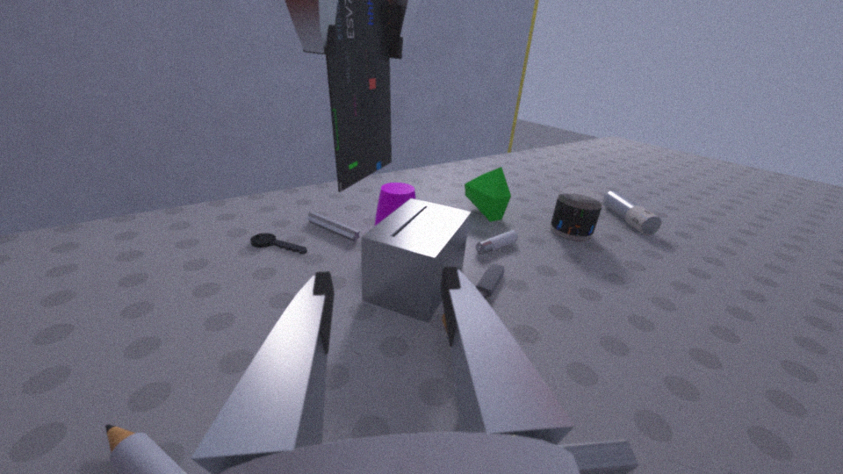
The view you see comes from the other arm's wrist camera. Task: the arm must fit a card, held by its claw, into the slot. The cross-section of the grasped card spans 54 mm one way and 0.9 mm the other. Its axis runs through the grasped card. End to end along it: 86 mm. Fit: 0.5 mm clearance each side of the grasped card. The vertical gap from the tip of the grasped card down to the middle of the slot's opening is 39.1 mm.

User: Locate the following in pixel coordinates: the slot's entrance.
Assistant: (411, 219)
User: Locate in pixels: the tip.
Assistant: (368, 175)
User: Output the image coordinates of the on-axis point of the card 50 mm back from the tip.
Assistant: (362, 74)
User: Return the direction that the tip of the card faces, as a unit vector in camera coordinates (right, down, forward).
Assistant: [-0.02, 0.88, 0.48]
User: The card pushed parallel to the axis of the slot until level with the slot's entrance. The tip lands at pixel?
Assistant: (368, 239)
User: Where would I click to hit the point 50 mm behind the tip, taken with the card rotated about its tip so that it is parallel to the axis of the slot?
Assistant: (368, 74)
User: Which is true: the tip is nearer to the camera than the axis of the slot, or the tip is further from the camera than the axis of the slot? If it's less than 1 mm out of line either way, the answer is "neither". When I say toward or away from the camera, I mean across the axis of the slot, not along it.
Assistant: Nearer
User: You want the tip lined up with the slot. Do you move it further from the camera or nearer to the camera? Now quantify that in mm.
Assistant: Further, 29.6 mm
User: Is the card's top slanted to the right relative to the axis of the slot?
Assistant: No
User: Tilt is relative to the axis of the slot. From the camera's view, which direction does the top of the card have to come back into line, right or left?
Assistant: Right
